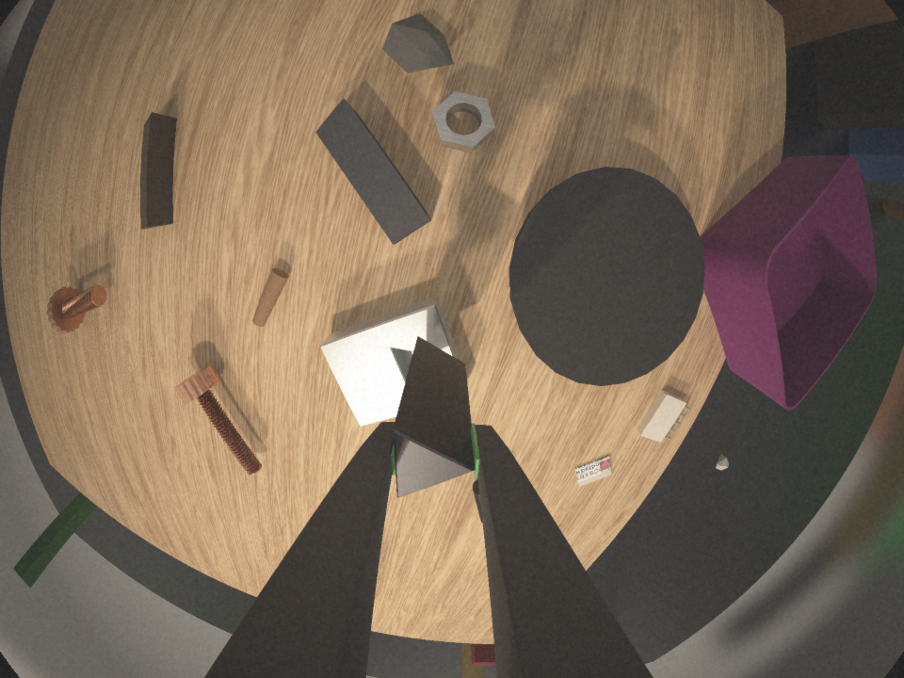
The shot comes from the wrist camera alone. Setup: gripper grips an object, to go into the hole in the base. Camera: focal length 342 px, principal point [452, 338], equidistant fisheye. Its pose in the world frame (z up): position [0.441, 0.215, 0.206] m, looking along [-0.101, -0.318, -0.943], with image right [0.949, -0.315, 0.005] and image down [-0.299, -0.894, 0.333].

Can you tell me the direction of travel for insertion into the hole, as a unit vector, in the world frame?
[0.00, 0.00, -1.00]
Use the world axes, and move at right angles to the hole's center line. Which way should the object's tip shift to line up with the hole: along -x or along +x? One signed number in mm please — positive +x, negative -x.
-15.3
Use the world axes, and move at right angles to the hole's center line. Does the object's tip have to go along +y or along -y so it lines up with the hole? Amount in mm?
6.2 mm -y
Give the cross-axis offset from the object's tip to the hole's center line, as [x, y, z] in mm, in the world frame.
[-15.3, -6.2, 0.0]
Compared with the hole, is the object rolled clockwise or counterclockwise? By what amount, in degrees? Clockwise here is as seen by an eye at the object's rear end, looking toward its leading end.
21° clockwise
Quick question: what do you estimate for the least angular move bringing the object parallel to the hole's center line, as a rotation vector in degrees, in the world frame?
[0, 0, 0]
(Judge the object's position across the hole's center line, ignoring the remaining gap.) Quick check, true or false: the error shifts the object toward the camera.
True
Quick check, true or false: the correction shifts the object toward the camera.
False
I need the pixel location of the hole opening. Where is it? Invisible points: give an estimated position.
[414, 366]
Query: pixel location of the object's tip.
[433, 362]
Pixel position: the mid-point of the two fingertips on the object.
[436, 431]
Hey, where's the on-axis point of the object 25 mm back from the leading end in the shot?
[431, 382]
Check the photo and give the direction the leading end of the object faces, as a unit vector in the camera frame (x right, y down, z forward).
[-0.01, -0.33, 0.94]
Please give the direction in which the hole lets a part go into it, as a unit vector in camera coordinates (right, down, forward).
[-0.01, -0.33, 0.94]
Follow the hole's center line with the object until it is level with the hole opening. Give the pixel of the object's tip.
[434, 350]
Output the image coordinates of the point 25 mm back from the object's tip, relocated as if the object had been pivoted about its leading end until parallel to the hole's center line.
[431, 382]
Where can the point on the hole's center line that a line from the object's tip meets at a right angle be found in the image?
[411, 379]
